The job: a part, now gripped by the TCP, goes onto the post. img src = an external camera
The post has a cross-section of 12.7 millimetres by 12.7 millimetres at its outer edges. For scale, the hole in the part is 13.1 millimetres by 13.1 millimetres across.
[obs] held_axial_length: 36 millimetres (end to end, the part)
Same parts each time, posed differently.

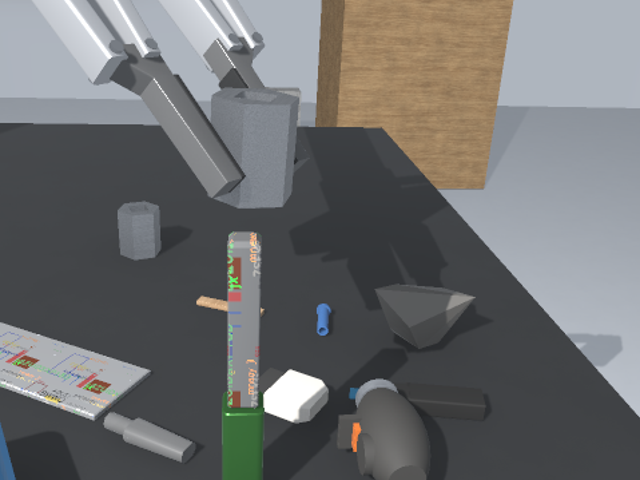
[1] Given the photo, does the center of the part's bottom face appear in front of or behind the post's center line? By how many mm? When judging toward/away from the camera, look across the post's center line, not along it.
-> 1.9 mm in front
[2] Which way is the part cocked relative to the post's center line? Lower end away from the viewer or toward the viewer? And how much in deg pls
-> 1 deg toward
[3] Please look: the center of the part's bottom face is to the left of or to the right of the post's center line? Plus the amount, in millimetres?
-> 1.9 mm right
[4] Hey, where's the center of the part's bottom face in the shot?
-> (250, 195)
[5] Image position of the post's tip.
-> (244, 236)

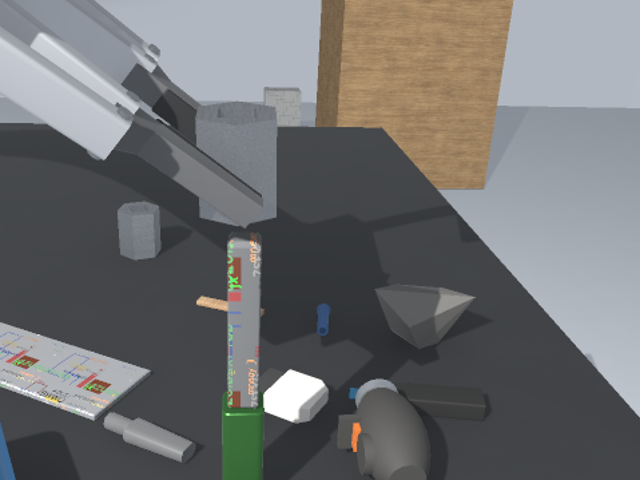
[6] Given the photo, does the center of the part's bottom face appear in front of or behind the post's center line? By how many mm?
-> 1.4 mm in front
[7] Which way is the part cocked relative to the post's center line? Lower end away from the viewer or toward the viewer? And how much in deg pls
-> 2 deg away
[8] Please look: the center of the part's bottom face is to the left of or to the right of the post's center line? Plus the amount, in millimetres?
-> 2.4 mm left
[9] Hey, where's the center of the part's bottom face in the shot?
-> (238, 209)
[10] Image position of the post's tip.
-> (244, 236)

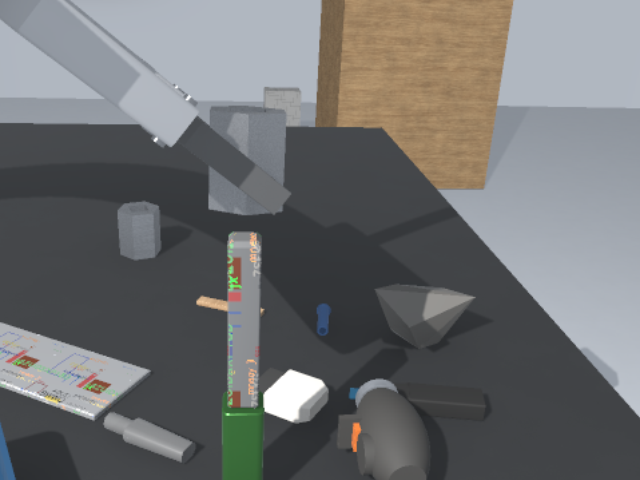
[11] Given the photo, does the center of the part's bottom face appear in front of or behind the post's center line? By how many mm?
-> 8.2 mm behind
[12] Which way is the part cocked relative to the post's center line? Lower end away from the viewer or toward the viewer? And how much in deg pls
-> 8 deg toward
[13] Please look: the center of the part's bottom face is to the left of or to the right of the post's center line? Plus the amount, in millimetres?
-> 0.0 mm
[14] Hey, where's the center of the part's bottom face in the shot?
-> (245, 206)
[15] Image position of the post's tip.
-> (244, 236)

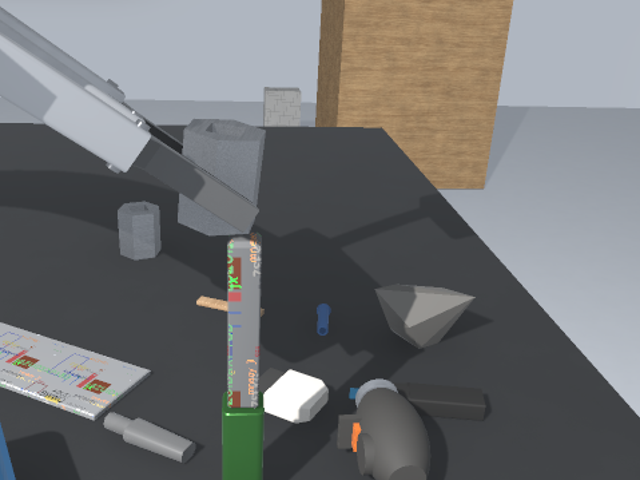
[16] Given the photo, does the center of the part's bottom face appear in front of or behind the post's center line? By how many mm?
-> 9.2 mm behind
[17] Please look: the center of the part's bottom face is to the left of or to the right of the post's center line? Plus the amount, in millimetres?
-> 10.6 mm left
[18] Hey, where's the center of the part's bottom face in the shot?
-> (217, 220)
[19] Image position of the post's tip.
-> (244, 236)

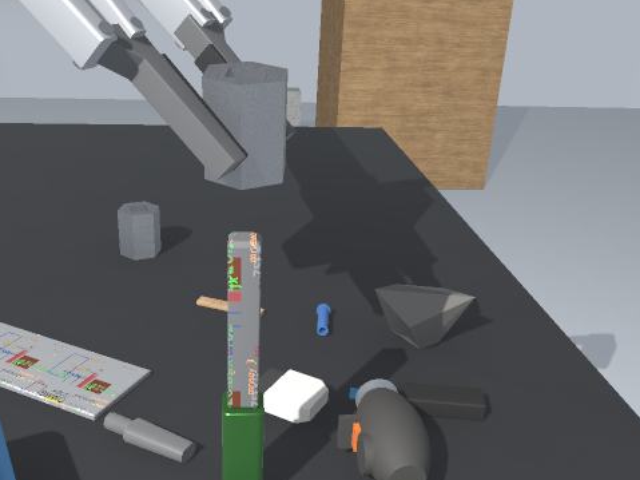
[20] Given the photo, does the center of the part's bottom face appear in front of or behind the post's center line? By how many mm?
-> 2.0 mm in front
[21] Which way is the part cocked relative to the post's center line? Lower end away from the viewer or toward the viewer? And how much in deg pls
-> 4 deg away
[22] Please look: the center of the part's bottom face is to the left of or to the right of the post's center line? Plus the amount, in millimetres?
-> 0.1 mm right
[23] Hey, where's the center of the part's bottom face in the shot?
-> (245, 173)
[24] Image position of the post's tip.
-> (244, 236)

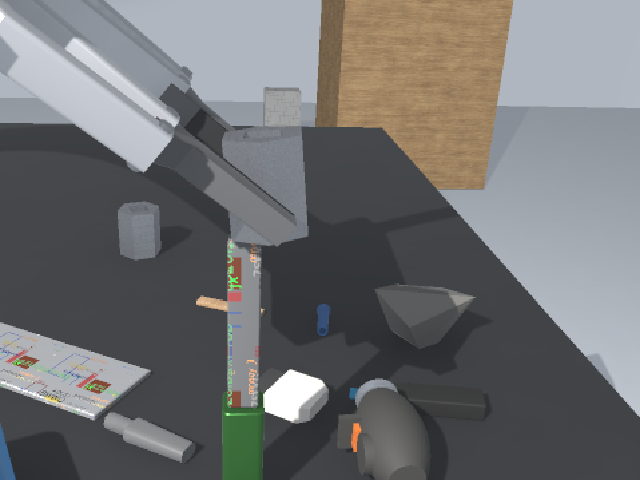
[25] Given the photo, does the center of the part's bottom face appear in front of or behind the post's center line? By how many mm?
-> 6.9 mm in front
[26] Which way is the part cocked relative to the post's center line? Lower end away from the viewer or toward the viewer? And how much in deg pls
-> 4 deg toward
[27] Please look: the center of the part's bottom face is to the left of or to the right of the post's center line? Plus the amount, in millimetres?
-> 9.5 mm right
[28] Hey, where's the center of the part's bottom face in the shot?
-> (270, 232)
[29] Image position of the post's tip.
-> (244, 236)

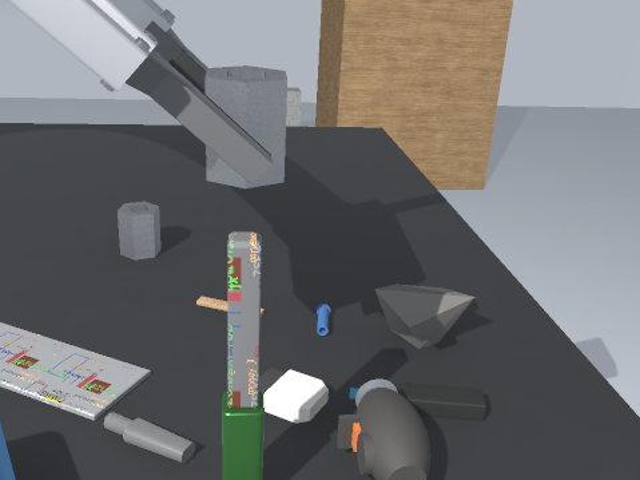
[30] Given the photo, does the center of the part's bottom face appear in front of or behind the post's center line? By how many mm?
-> 0.0 mm
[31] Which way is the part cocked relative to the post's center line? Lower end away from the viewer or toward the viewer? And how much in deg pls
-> 0 deg
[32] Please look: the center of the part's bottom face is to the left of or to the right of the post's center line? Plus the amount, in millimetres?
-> 0.0 mm
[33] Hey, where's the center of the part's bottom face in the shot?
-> (245, 174)
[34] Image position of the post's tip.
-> (244, 236)
